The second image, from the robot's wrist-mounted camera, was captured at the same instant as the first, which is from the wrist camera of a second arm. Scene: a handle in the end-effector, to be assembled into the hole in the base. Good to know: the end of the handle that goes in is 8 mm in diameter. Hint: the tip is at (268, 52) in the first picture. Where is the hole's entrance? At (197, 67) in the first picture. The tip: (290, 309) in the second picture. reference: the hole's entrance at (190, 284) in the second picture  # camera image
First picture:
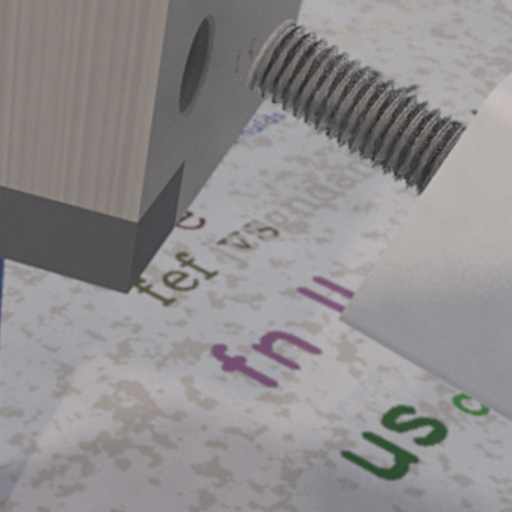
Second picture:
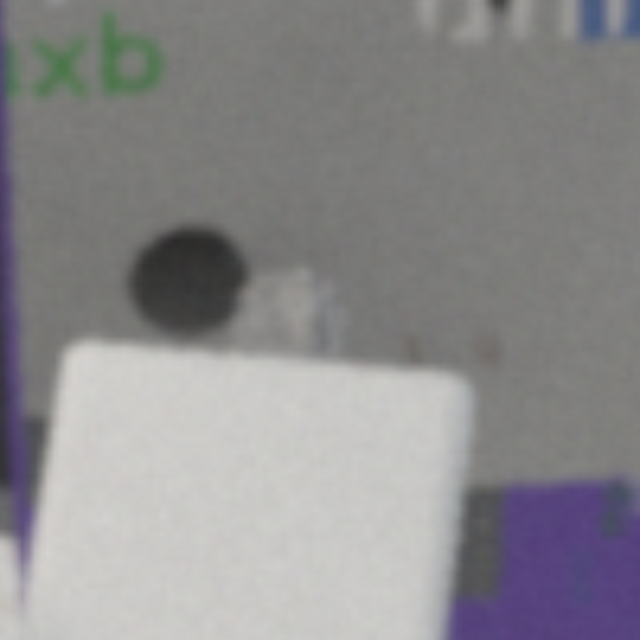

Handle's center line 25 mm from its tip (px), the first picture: (488, 189)
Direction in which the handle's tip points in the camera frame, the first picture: [-0.76, -0.59, 0.29]
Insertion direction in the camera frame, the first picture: [-0.89, -0.30, 0.34]
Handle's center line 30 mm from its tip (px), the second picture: (247, 598)
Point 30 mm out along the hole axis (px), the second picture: (216, 466)
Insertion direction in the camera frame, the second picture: [-0.01, -0.28, 0.96]
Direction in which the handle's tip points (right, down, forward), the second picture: [0.16, -0.53, 0.83]
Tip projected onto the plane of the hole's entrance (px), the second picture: (283, 282)
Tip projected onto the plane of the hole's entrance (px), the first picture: (219, 42)
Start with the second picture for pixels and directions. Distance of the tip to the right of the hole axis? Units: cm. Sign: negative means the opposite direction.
0.7
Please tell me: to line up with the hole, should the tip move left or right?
Left
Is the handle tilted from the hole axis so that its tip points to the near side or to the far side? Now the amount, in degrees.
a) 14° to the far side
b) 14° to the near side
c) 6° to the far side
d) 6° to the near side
b
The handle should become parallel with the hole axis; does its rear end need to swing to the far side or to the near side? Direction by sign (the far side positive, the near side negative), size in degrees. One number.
-14
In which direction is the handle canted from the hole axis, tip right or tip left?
Right
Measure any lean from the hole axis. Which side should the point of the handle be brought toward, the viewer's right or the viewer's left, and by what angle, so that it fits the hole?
The viewer's left, 13°
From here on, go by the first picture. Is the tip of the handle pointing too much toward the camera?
No
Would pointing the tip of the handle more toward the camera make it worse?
No
